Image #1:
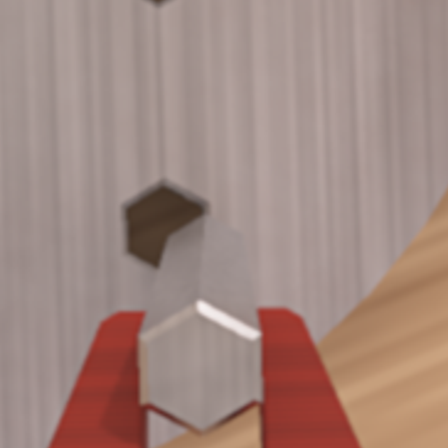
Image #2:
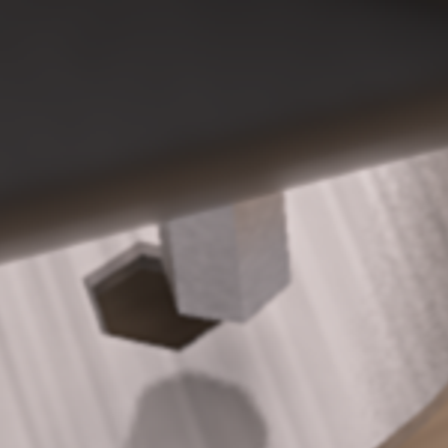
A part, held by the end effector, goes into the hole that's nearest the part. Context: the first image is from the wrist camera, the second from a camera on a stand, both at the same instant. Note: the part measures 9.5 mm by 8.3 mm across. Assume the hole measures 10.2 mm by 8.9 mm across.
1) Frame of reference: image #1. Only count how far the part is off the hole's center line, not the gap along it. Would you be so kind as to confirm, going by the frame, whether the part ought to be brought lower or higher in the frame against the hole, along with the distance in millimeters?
Higher, 3.3 mm
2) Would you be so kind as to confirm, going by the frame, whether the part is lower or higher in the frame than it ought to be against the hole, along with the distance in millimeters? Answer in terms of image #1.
Lower, 3.3 mm
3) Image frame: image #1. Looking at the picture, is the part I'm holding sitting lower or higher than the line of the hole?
lower
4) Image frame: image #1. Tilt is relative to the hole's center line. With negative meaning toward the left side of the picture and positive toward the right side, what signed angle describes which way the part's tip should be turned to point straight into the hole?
-9°
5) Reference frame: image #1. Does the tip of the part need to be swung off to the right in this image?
No.
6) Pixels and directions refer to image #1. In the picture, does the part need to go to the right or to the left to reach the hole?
It needs to go to the left.
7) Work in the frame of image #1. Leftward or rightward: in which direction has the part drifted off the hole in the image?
Rightward
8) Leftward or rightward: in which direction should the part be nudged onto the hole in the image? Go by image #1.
Leftward
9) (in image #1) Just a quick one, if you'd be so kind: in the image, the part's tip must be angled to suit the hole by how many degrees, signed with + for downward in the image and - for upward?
+9°
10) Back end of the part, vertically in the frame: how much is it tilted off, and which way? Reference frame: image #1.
9°, down
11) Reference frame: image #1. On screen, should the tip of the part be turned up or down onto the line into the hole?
down
